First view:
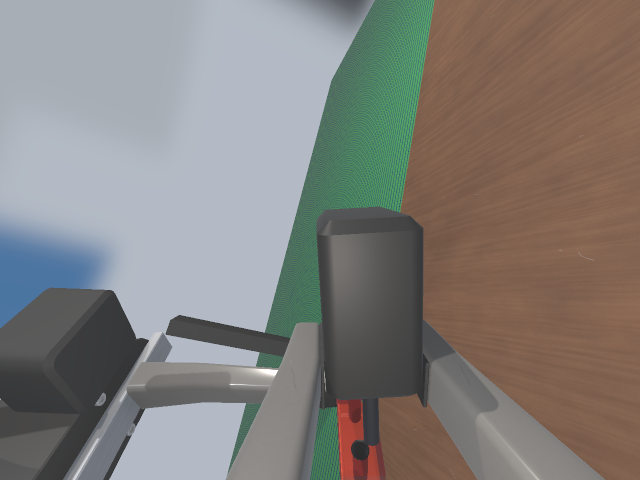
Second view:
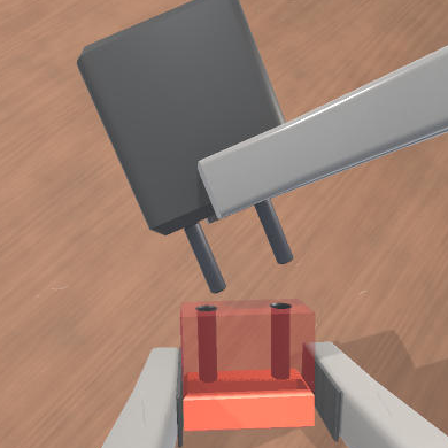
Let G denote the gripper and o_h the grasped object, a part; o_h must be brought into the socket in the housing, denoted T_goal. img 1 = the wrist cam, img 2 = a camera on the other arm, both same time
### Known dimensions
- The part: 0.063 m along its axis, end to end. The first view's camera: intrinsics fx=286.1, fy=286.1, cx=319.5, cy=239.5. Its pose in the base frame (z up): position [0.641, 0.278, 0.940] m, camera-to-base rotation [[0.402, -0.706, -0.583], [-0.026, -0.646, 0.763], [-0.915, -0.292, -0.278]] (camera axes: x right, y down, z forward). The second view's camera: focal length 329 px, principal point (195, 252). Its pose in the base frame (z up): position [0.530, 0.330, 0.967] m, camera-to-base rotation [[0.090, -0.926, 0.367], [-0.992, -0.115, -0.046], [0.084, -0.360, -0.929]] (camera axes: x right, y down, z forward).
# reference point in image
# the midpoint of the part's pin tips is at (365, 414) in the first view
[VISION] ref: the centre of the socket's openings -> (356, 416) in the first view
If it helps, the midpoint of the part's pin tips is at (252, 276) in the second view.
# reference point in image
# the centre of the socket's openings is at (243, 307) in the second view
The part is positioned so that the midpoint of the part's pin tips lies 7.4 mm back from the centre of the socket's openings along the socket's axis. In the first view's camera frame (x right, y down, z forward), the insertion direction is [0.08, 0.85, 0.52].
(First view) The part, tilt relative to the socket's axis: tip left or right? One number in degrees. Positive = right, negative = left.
2
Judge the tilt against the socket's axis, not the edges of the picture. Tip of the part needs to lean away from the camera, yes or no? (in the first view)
Yes
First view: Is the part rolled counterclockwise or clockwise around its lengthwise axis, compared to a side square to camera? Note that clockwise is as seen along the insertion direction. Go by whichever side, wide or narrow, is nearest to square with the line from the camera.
Counterclockwise
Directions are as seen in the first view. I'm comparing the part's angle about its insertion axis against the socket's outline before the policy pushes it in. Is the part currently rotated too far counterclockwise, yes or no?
Yes.
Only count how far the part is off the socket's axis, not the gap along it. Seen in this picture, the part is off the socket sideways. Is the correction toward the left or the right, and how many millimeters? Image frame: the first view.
Toward the left, 3 mm
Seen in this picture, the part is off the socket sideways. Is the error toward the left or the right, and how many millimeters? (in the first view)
Toward the right, 3 mm
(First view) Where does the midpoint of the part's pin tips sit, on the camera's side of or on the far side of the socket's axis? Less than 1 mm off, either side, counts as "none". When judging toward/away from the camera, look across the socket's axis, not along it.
Camera's side
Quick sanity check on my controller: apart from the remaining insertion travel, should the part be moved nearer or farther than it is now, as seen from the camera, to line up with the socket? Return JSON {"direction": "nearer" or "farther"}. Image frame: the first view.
{"direction": "farther"}
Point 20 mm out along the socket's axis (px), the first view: (356, 381)
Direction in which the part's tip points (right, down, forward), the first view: [0.06, 0.98, 0.18]
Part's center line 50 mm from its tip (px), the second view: (176, 91)
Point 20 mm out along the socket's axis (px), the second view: (242, 228)
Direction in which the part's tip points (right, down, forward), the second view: [0.39, 0.91, 0.10]
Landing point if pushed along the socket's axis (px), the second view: (253, 303)
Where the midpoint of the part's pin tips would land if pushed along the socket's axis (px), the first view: (365, 426)
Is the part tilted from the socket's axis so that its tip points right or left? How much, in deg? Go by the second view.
Right, 21 deg
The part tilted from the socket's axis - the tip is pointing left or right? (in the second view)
Right
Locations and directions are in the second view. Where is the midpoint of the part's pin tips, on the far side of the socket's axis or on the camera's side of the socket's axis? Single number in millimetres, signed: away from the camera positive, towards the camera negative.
3
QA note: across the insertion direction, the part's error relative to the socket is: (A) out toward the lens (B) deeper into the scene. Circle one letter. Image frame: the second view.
B
